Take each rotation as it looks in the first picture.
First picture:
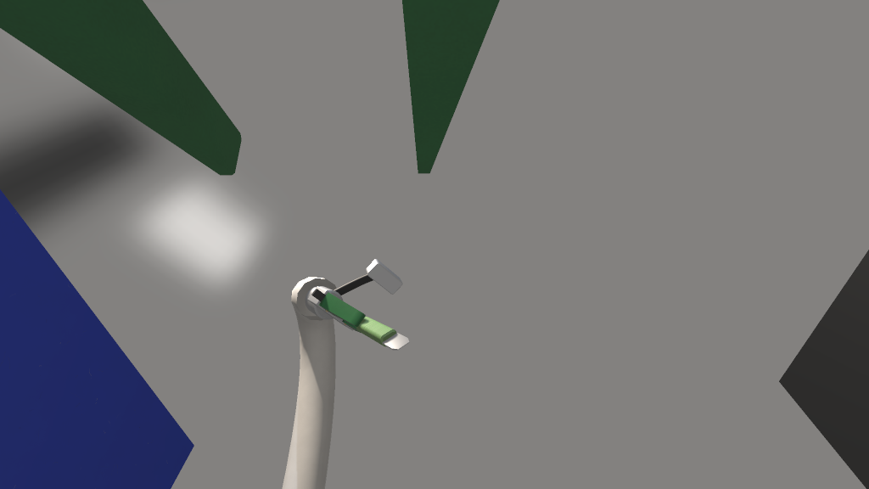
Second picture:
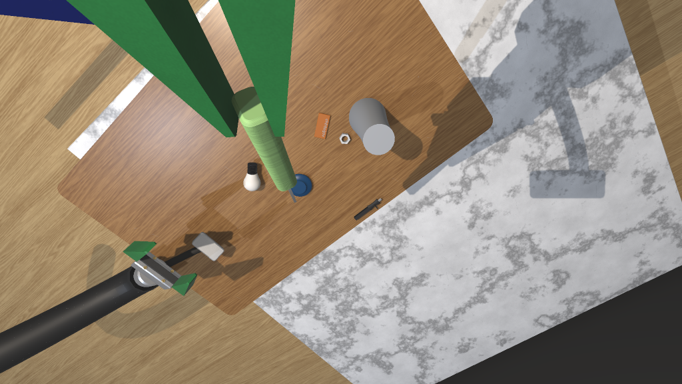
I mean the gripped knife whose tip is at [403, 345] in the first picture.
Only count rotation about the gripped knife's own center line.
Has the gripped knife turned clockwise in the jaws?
Yes
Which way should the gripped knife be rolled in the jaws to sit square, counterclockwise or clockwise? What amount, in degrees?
27° counterclockwise
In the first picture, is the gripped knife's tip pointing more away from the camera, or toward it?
Toward
